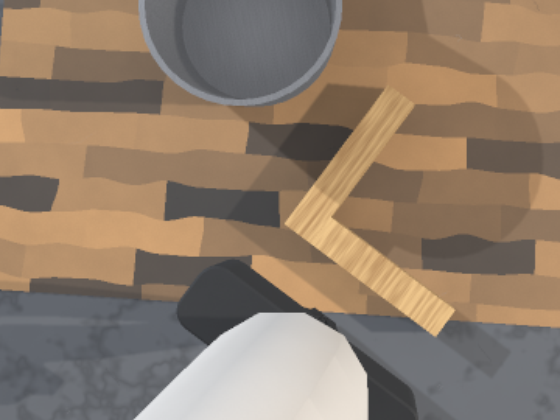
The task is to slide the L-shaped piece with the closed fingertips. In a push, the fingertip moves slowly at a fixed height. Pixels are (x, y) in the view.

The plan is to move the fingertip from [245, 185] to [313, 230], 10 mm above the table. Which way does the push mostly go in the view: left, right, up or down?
right

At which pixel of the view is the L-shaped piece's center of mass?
[365, 216]

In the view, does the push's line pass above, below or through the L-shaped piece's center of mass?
Below it

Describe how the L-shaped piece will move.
It slides, and turns counterclockwise by about 15° (seen from above).
